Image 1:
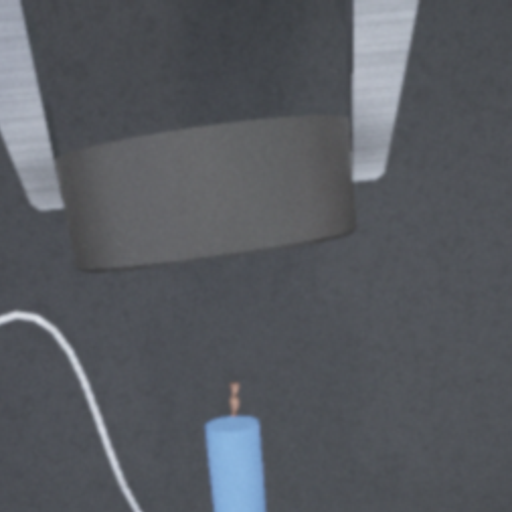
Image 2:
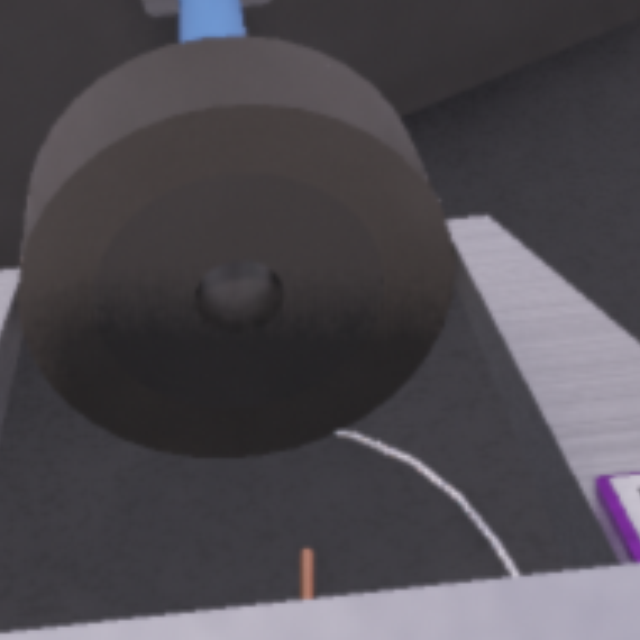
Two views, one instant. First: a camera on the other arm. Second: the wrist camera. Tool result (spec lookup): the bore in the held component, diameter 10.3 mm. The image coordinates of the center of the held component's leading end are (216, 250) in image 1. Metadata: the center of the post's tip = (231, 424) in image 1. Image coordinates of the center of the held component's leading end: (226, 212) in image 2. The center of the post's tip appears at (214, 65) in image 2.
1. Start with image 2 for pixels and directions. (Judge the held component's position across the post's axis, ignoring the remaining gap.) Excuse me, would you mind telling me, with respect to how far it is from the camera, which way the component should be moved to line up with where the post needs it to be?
Nearer the camera

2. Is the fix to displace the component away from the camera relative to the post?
No

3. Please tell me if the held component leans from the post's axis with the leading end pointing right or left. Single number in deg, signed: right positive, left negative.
-3
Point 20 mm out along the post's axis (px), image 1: (221, 316)
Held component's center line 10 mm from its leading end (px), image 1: (208, 191)
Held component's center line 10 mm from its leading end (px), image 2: (233, 258)
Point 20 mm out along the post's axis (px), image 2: (219, 132)
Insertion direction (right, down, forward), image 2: [-0.05, -0.51, 0.86]
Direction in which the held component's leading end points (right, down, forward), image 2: [-0.10, -0.50, 0.86]
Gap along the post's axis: 30.8 mm
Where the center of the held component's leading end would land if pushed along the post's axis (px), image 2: (217, 97)
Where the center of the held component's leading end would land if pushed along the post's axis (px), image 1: (232, 415)
